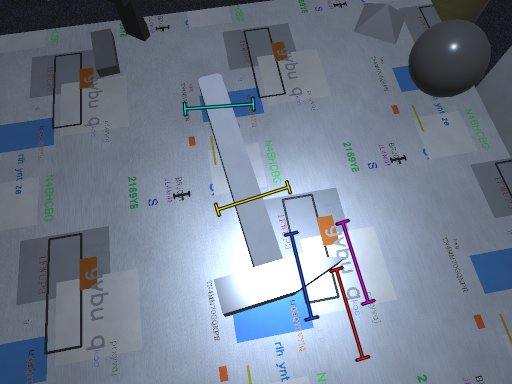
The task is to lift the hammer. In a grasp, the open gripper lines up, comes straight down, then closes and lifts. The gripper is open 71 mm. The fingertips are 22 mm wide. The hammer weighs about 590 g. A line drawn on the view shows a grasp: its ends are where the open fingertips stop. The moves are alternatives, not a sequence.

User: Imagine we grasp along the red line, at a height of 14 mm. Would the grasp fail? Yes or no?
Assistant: Yes

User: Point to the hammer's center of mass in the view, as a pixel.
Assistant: (265, 268)

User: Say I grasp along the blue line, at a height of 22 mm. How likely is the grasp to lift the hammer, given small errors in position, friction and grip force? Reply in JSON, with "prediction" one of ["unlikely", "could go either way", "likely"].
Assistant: {"prediction": "likely"}
